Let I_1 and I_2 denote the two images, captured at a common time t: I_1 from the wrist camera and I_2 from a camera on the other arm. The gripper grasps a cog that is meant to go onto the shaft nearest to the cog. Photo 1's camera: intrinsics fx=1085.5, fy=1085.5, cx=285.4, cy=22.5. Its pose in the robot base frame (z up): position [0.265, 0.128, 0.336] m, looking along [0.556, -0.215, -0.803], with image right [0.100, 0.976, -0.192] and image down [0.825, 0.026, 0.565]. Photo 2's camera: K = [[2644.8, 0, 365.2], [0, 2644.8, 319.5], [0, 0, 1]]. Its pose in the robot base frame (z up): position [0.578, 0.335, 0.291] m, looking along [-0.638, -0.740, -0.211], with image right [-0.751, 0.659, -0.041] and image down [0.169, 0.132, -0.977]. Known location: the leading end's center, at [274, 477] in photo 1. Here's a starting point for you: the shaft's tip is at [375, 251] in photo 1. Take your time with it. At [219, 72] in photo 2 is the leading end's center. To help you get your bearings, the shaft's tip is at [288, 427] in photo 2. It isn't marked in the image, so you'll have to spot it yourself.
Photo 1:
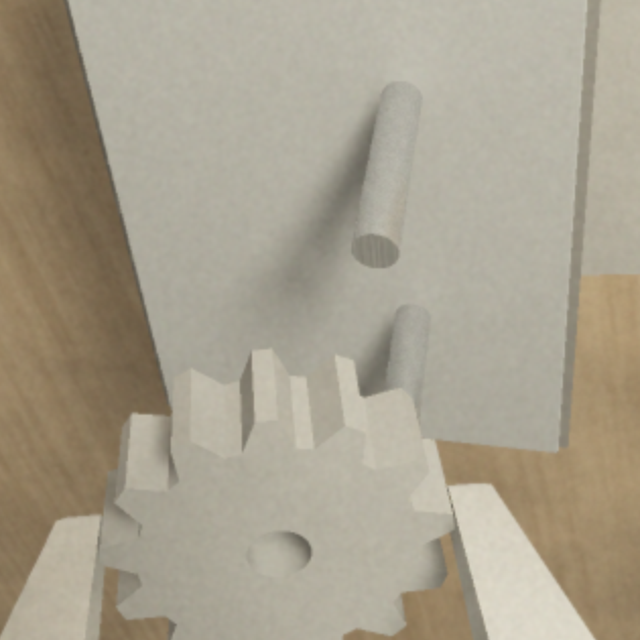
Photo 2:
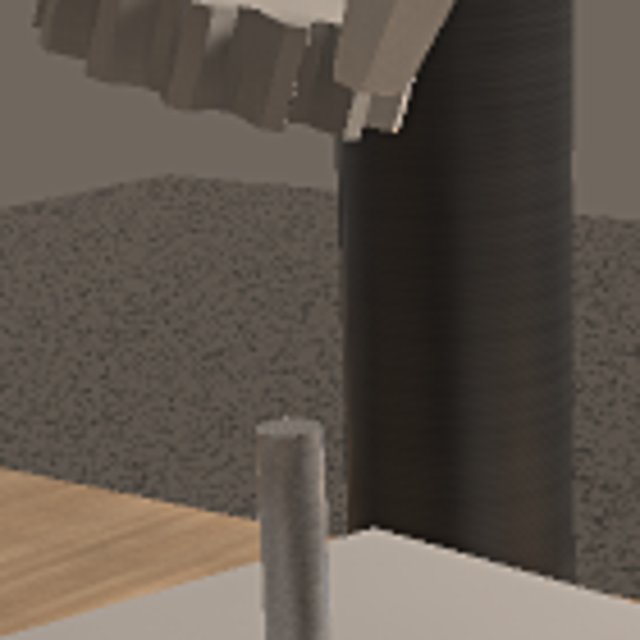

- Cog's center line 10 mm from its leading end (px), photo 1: [278, 542]
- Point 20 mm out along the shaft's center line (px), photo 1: [357, 352]
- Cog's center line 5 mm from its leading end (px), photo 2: [229, 30]
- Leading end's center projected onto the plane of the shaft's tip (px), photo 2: [237, 417]
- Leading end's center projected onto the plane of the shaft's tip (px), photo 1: [324, 251]
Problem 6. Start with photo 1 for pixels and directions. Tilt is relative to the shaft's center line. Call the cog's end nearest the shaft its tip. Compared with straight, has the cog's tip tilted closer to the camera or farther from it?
Farther from the camera.
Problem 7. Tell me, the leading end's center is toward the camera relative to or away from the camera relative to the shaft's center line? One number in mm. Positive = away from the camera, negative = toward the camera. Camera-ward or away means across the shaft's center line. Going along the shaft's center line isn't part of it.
2.5
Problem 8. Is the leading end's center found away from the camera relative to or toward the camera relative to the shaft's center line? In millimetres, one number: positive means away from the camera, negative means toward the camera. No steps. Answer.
2.5
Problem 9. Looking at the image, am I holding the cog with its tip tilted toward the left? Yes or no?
Yes
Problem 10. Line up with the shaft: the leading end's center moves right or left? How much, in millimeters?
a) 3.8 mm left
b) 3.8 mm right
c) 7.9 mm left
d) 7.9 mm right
d
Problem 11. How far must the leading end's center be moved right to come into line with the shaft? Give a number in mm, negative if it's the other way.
7.9
